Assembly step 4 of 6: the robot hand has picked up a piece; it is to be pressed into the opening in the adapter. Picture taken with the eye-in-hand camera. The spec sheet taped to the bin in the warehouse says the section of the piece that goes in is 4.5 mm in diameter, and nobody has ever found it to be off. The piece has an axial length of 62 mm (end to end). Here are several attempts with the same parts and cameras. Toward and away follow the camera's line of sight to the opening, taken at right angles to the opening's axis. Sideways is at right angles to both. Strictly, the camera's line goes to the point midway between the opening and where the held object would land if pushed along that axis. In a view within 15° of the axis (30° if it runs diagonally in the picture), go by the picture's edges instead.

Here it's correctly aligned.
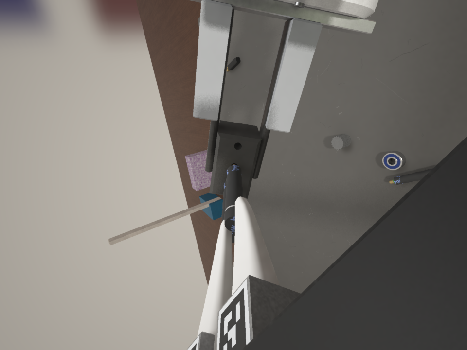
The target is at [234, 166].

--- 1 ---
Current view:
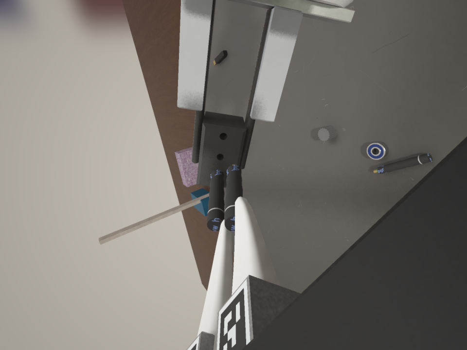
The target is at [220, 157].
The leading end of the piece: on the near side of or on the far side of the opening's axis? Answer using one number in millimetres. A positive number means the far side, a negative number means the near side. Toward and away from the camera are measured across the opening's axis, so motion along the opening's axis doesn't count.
5.8
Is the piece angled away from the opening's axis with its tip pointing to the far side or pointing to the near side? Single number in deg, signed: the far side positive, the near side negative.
1
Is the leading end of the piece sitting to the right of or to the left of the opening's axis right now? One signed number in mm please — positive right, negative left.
9.6
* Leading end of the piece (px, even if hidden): [234, 166]
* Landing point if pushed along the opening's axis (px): [233, 163]

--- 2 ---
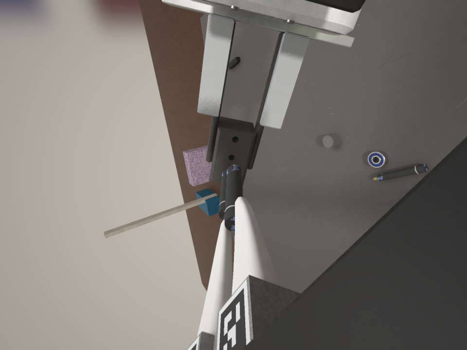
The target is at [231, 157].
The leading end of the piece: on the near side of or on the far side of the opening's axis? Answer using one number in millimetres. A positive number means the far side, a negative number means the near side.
-3.7
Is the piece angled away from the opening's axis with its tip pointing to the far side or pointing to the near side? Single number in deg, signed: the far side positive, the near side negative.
1
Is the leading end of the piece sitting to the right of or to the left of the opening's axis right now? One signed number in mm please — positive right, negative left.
2.0
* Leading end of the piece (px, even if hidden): [234, 166]
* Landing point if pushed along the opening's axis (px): [234, 153]

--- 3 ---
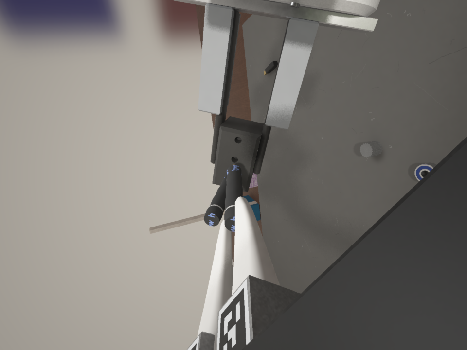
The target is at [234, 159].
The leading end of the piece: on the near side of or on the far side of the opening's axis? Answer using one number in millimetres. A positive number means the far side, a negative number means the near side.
0.1
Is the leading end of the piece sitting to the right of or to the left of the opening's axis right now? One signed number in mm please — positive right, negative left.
2.1
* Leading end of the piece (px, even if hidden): [234, 166]
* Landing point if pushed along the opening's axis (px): [236, 160]

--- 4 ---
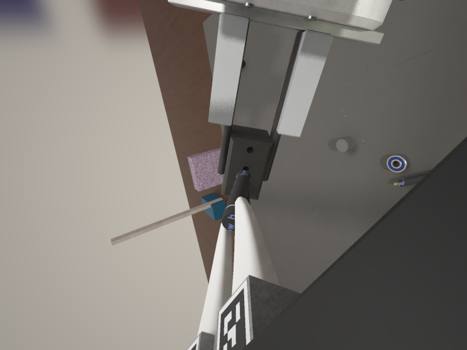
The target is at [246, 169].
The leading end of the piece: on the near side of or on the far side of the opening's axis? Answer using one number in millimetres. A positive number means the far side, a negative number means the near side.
-0.5
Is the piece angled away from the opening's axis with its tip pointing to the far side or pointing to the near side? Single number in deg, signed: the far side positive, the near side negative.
6
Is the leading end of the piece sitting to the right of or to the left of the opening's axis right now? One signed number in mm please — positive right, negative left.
-1.0
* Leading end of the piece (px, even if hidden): [244, 172]
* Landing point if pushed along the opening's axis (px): [244, 168]
